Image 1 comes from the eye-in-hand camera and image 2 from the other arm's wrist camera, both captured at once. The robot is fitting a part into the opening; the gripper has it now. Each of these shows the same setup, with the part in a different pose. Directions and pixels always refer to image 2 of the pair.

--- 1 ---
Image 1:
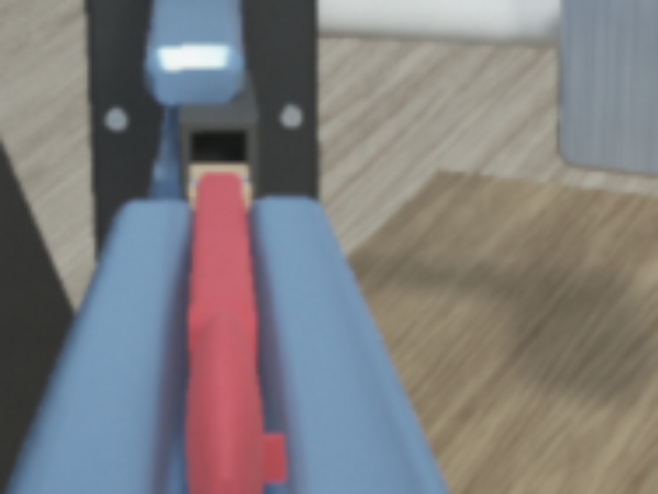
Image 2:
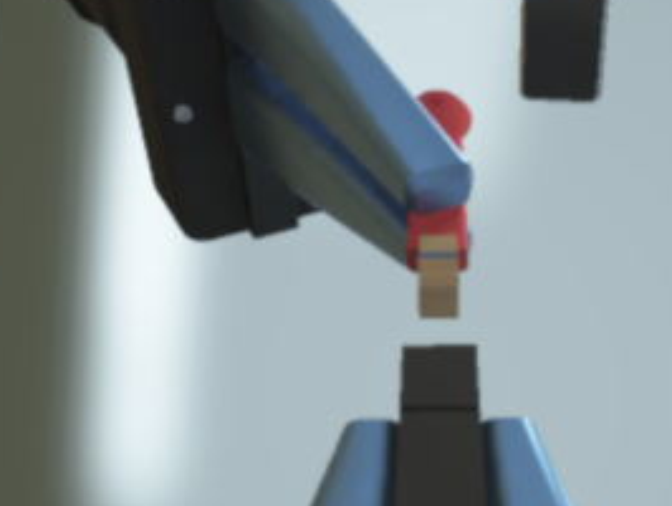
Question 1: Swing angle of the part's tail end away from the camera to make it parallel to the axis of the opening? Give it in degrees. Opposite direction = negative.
0
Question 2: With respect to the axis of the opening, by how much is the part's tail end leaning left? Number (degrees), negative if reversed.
0
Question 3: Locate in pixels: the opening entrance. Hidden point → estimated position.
(439, 372)
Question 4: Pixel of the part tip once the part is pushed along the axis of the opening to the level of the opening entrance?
(439, 372)
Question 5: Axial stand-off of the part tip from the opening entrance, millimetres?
18.2 mm

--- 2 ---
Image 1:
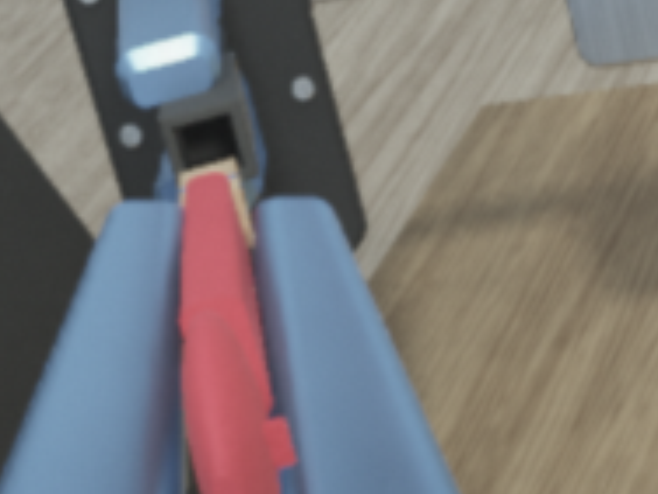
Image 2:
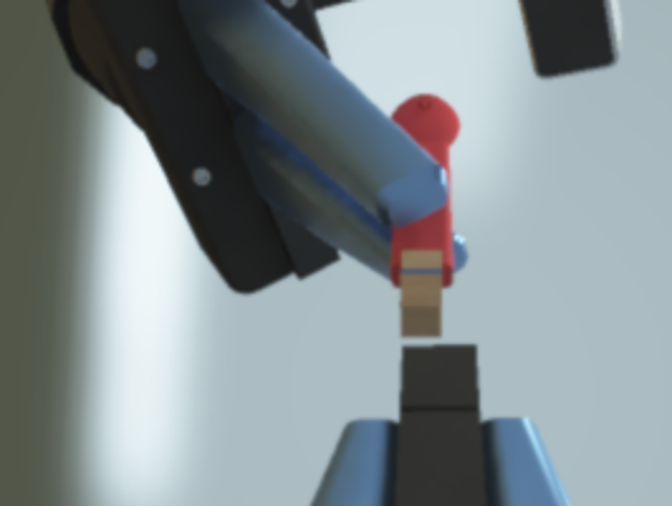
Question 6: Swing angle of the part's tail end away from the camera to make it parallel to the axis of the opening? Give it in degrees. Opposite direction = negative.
1
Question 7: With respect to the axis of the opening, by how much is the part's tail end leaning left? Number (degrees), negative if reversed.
0
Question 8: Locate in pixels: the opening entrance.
(439, 372)
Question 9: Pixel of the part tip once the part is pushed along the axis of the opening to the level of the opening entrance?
(420, 372)
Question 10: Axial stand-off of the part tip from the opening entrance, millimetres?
12.8 mm

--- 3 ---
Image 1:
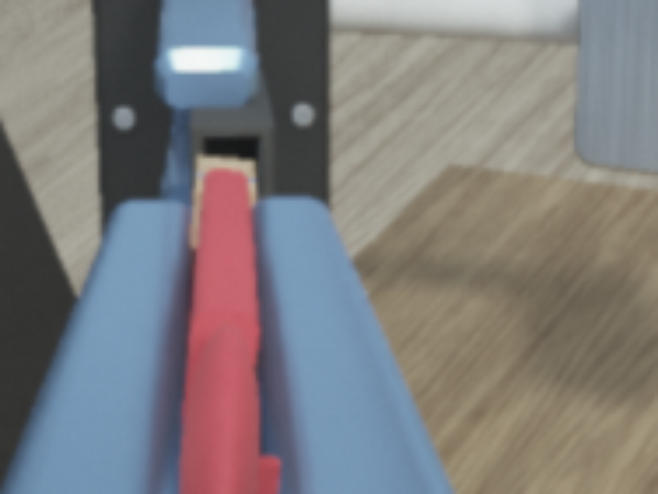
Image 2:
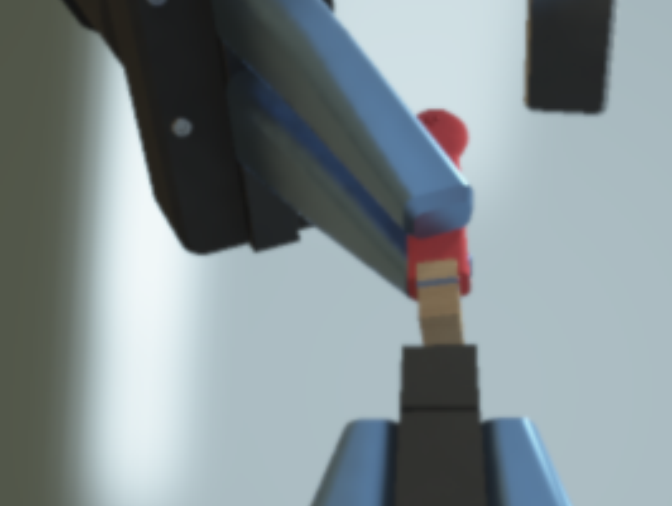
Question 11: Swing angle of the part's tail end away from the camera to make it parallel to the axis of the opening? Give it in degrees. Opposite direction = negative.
0
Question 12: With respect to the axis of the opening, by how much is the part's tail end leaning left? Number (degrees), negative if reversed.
1
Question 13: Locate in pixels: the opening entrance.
(439, 372)
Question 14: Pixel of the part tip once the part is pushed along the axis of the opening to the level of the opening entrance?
(442, 378)
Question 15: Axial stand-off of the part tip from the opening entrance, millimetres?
11.9 mm

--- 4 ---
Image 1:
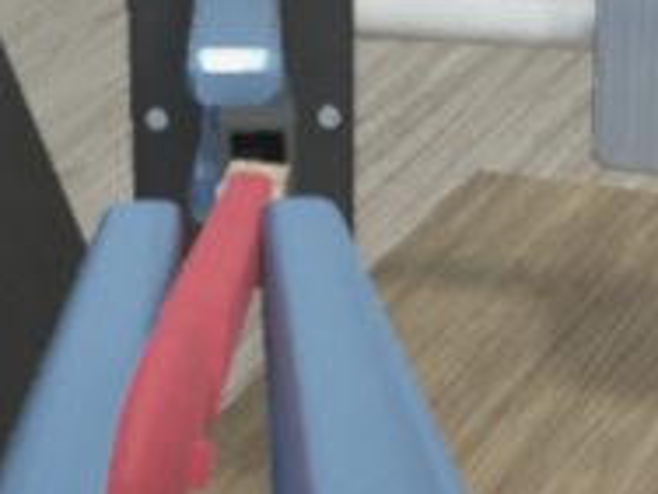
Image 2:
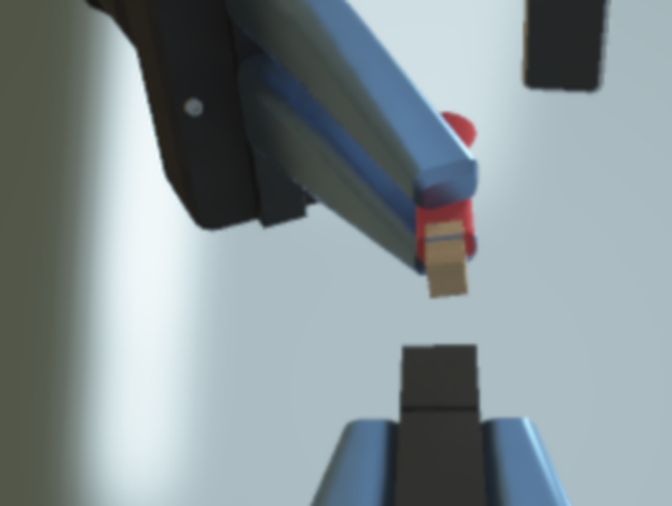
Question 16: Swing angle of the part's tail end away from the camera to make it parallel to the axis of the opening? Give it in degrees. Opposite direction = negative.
-6
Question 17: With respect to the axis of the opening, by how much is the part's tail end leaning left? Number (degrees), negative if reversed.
0
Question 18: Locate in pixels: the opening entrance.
(439, 372)
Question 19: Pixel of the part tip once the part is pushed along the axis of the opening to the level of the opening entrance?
(449, 371)
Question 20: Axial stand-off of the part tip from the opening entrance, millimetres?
24.9 mm

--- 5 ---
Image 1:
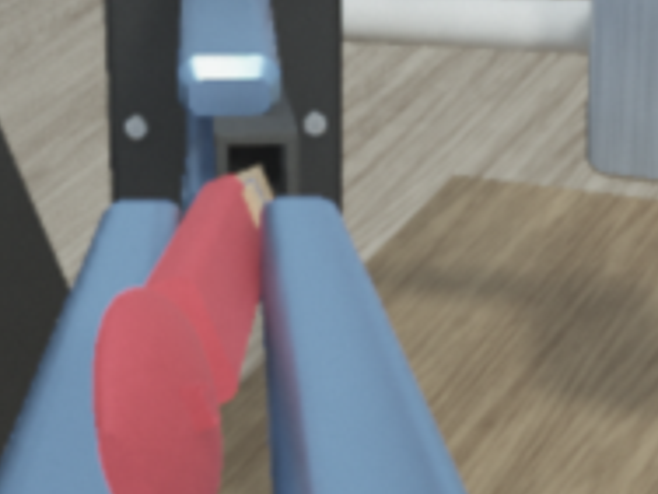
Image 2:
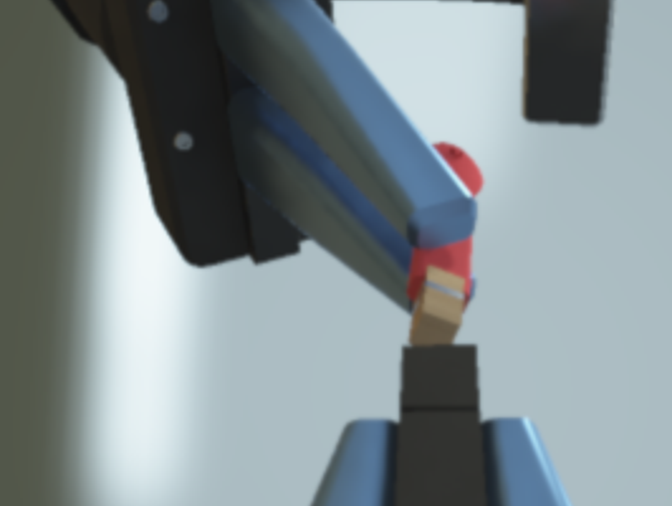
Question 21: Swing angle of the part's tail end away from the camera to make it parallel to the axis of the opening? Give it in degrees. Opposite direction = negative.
-6
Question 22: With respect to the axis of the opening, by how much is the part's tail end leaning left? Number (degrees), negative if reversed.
-3
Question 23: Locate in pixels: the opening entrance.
(439, 372)
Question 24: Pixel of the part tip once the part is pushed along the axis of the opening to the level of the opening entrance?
(434, 381)
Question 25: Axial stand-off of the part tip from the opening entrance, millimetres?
11.9 mm
